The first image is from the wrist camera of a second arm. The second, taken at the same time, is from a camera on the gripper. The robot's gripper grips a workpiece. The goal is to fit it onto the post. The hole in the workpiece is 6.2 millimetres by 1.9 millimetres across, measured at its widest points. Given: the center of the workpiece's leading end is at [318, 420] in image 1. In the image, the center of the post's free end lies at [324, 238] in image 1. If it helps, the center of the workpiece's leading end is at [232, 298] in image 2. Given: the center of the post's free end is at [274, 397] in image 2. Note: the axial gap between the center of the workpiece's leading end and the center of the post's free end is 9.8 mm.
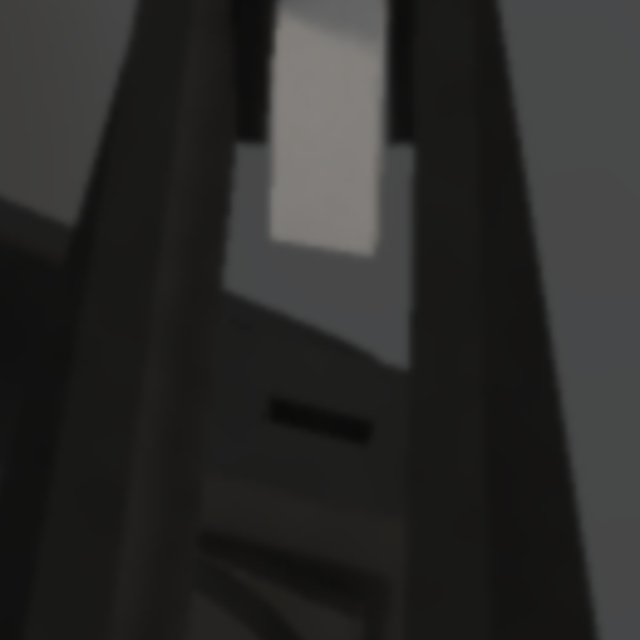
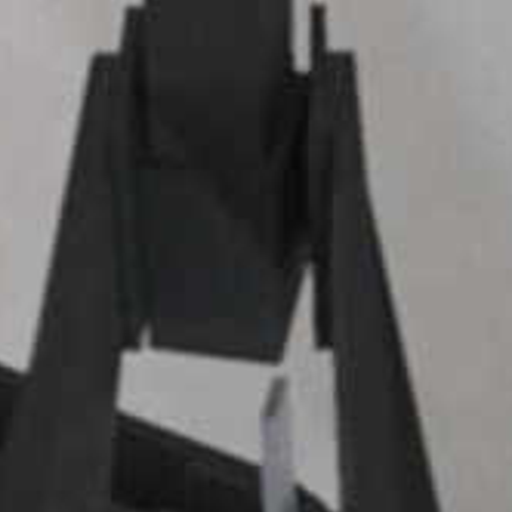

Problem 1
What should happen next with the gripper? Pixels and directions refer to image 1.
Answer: Swing the workpiece's back end 3° to the right and 3° toward the viewer, pivoting on its leading end. Shift the workpiece 0.0034 m away from the viewer. Then slide it straight on.
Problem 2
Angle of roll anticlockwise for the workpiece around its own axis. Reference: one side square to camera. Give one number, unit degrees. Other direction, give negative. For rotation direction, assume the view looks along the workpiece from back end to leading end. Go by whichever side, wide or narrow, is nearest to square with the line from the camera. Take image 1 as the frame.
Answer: 11
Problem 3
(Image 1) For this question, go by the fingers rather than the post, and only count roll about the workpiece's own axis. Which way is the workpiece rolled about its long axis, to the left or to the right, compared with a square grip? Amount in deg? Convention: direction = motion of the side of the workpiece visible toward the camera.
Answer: 11° right
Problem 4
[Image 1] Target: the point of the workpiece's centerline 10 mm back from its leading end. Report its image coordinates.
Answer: [305, 548]
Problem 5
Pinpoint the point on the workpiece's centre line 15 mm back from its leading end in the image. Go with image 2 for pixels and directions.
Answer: [227, 156]
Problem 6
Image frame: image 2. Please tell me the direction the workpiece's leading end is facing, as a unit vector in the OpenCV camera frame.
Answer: [0.03, 0.85, 0.52]
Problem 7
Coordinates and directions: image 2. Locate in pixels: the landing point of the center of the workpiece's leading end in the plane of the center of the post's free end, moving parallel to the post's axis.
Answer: [238, 388]
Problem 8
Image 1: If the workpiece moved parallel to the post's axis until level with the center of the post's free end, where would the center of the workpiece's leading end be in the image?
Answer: [321, 279]
